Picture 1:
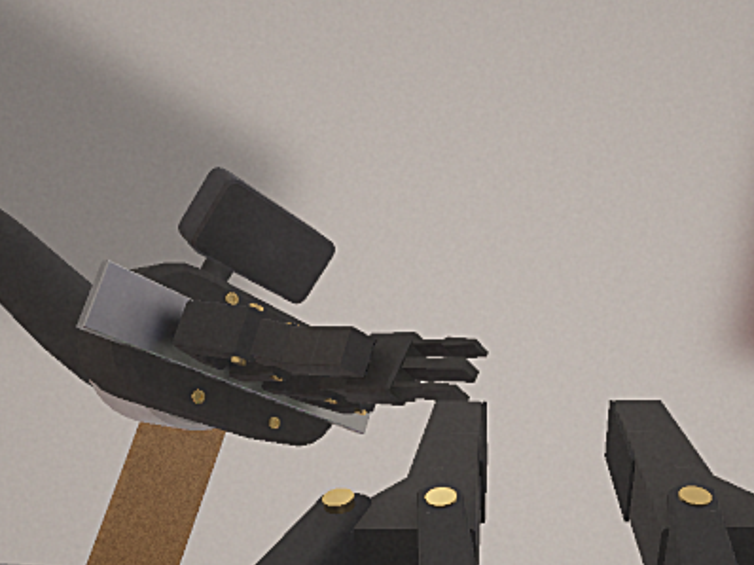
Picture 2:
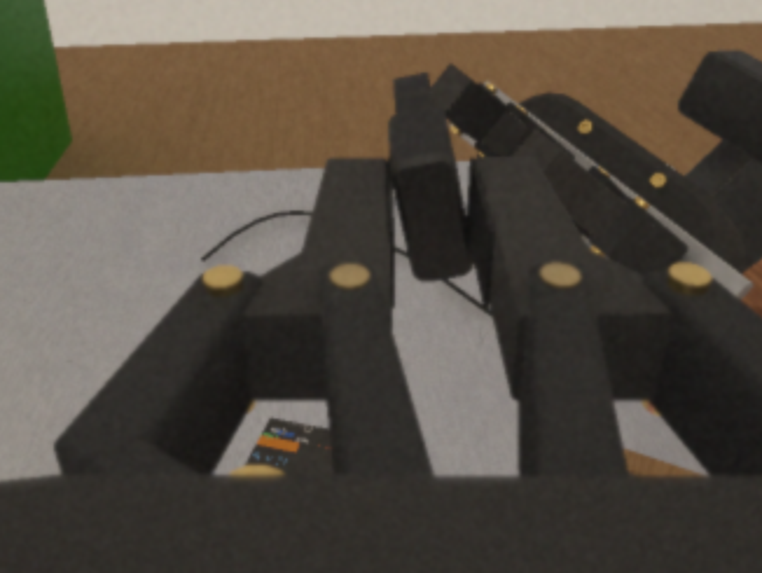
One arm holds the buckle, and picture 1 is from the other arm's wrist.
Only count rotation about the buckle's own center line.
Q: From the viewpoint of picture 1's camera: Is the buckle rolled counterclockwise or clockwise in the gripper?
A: Clockwise
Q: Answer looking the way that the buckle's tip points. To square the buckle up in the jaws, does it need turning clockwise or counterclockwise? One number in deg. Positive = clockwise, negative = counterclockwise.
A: +12
